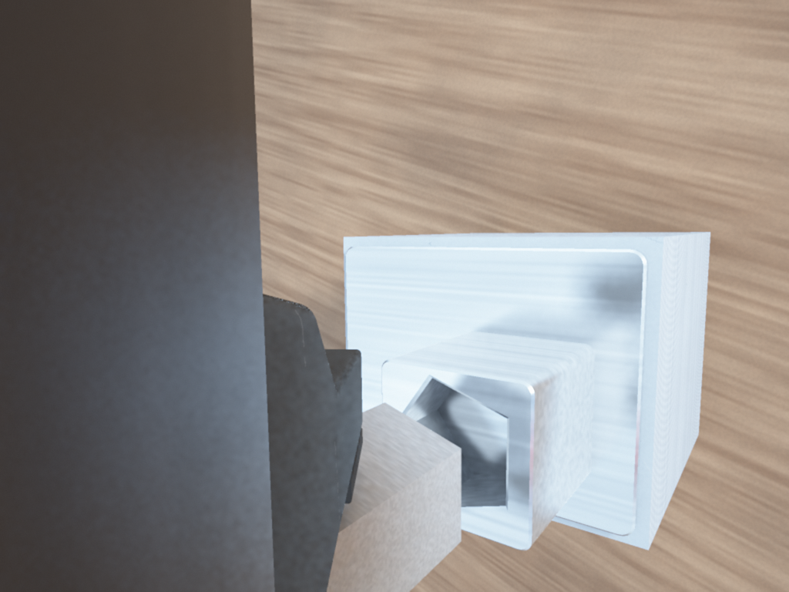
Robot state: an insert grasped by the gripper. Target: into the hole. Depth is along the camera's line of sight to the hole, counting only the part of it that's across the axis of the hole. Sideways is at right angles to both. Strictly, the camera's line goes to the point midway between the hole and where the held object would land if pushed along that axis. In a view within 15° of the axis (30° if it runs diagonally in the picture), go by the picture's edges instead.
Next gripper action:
It's lined up and straight, so push it straight in.
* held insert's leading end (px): (405, 478)
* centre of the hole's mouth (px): (449, 449)
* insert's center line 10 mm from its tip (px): (363, 506)
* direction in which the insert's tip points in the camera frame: [0.59, -0.11, 0.80]
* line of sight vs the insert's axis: 42°
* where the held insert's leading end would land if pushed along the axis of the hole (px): (450, 448)
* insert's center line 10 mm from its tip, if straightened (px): (363, 506)
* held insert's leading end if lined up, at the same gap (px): (404, 480)
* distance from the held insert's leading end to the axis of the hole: 0.4 mm
